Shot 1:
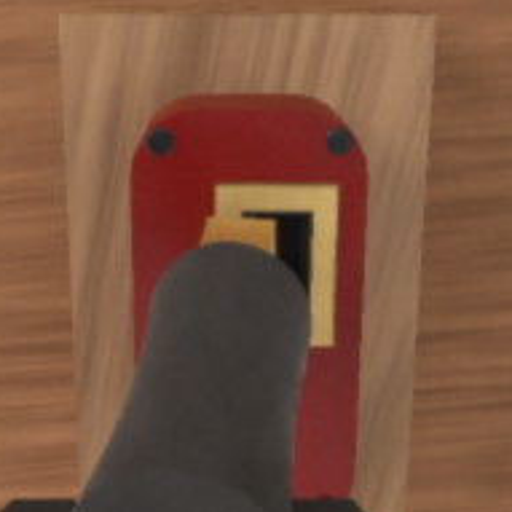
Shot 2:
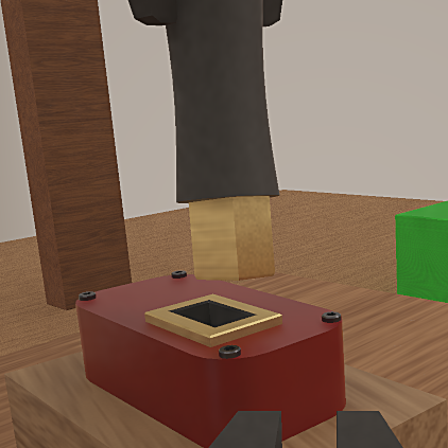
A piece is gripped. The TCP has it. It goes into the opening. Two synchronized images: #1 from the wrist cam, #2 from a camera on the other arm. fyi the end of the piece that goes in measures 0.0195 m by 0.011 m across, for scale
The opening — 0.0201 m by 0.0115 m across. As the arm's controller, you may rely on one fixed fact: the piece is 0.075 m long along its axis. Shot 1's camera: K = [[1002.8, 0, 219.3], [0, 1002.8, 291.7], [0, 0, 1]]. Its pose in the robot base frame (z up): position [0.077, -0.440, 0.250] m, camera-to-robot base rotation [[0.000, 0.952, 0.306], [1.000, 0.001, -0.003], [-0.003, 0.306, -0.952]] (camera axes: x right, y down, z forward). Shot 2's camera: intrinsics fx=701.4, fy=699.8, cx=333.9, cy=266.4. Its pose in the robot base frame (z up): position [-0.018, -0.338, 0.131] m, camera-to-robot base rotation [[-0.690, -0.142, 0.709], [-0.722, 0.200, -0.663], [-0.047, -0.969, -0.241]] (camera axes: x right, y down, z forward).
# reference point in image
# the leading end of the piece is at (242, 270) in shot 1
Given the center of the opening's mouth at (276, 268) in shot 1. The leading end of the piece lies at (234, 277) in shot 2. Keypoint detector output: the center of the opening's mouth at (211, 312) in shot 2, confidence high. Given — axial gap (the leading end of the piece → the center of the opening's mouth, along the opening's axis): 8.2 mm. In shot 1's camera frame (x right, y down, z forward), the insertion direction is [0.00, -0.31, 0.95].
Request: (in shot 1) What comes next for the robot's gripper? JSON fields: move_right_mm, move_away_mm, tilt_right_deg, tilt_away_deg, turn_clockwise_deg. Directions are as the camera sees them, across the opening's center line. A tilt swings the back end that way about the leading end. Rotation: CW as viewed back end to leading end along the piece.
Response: {"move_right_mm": 5.9, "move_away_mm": 3.0, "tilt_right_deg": 7, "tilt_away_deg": -8, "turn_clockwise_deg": 0}
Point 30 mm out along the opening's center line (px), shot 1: (286, 326)
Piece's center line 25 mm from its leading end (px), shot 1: (226, 341)
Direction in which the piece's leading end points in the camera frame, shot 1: [0.11, -0.44, 0.89]
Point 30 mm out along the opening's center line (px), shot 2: (200, 194)
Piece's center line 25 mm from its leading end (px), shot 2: (226, 179)
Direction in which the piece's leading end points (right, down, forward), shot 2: [0.07, 1.00, 0.06]
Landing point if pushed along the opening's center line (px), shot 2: (237, 308)
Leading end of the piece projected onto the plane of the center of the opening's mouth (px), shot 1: (241, 257)
